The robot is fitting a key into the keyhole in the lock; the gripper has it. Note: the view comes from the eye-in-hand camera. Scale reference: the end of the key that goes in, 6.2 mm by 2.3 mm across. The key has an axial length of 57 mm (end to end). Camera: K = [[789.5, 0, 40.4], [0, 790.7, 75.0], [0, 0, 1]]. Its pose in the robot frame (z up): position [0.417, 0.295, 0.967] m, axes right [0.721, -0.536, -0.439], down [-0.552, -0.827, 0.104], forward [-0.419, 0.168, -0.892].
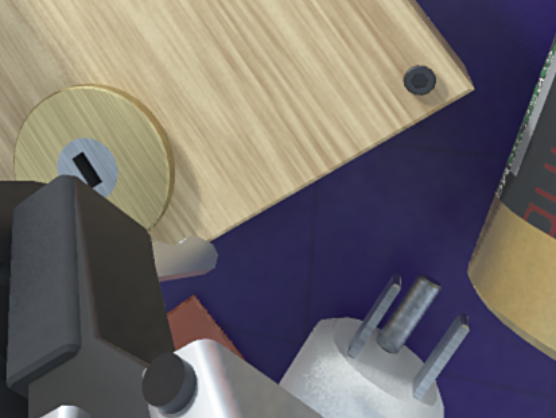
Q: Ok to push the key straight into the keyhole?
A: No. Tilt the key's tail end 18 degrees to the right and 10 degrees toward the bottom of the picture, pivoting on its tip. Move the key 2.42 cm to the left and 1.12 cm toward the top of the picture. Then guide it straight in.
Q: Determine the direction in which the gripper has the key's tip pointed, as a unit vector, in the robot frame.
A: [0.14, -0.32, -0.94]
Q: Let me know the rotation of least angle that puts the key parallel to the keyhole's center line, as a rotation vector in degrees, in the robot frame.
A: [19, 8, 0]
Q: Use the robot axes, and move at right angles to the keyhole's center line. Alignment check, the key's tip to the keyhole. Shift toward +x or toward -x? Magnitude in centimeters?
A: -x, 1.27 cm
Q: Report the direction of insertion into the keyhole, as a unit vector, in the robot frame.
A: [0.00, 0.00, -1.00]
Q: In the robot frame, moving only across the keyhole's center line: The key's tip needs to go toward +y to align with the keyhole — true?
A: Yes
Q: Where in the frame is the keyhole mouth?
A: x=87, y=170
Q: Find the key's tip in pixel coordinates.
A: x=210, y=252
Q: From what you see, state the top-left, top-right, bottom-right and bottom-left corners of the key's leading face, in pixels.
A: x=202, y=251, x=213, y=244, x=218, y=254, x=207, y=260
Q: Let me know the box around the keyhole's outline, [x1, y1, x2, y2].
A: [71, 151, 102, 189]
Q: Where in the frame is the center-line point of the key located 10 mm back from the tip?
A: x=177, y=257
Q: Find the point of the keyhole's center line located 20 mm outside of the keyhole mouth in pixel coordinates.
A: x=39, y=196
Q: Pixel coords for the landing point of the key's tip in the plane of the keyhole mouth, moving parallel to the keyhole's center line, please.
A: x=214, y=247
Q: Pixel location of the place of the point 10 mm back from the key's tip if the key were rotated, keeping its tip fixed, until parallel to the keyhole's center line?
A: x=195, y=271
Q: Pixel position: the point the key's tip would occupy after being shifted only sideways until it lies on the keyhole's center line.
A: x=80, y=173
